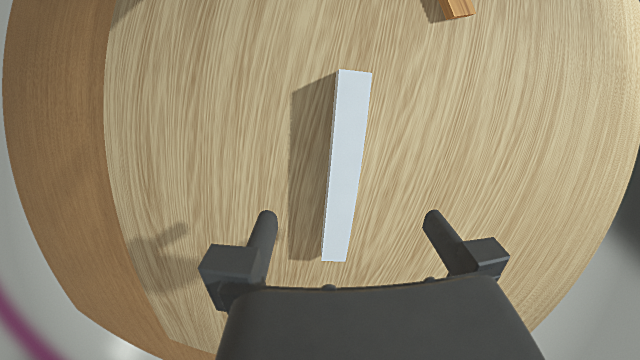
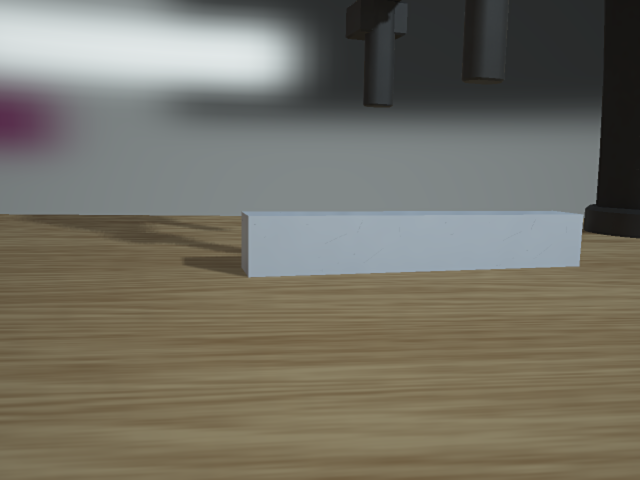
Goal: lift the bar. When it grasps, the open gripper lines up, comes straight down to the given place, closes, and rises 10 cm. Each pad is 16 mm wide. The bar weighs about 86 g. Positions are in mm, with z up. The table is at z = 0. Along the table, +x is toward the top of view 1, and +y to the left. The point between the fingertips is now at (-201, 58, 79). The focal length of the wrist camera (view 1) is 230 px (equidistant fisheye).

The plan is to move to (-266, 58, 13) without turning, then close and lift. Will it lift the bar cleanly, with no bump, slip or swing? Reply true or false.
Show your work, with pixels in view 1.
Open fingertips: (294, 240) and (382, 239)
Their height above the table: 13 mm
Way in: clear.
The fingers overlap it by 12 mm from their tips.
Width at the pads: 22 mm
Once gripped, the pads press on it head-on.
Weight: about 86 g
Center of mass: (342, 175), 67 mm horizontally from the middle of where it's gripped
The pads can hold that.
Answer: true

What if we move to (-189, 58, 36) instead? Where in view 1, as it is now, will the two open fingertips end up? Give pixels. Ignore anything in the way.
(286, 173) and (403, 174)

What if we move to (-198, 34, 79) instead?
(320, 217) and (456, 214)

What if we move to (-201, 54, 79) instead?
(285, 222) and (428, 220)
